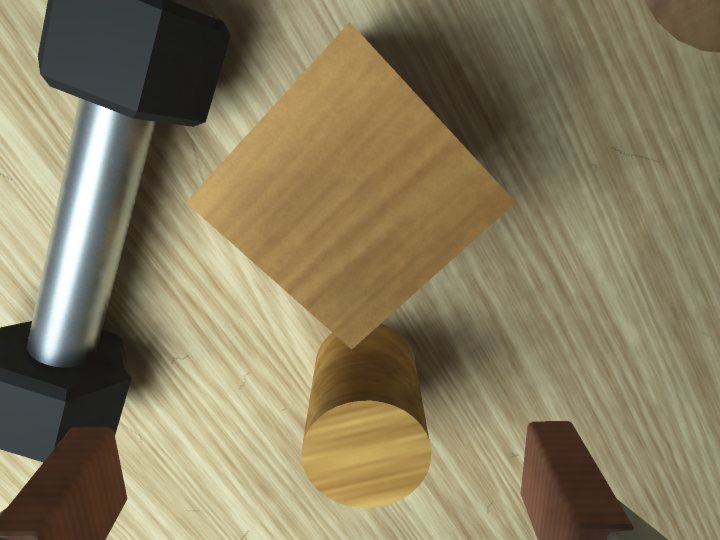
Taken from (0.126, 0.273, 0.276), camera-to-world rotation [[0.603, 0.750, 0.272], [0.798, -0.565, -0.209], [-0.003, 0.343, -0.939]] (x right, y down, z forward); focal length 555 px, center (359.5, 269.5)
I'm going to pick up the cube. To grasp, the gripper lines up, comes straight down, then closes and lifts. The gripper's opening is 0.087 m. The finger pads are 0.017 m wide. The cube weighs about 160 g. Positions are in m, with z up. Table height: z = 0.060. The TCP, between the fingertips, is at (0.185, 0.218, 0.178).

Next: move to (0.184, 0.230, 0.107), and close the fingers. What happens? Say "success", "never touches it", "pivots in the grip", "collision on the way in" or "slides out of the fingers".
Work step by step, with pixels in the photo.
Open fingertips: (231, 301) and (493, 297)
Their height above the table: 0.047 m
Way in: clear.
The fingers overlap it by 0.018 m from their tips.
They meet a corner or a slope.
That's too steep for friction to hold.
Answer: slides out of the fingers

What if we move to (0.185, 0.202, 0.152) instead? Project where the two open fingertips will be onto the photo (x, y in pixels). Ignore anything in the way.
(117, 430) and (443, 426)

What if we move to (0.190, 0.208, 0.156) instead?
(140, 442) and (476, 438)

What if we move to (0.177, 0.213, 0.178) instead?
(77, 450) and (483, 444)

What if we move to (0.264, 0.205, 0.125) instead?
(317, 529) and (566, 526)

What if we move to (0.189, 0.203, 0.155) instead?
(126, 445) and (456, 440)

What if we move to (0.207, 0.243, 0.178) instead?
(274, 473) and (675, 468)

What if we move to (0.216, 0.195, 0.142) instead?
(189, 489) and (479, 485)
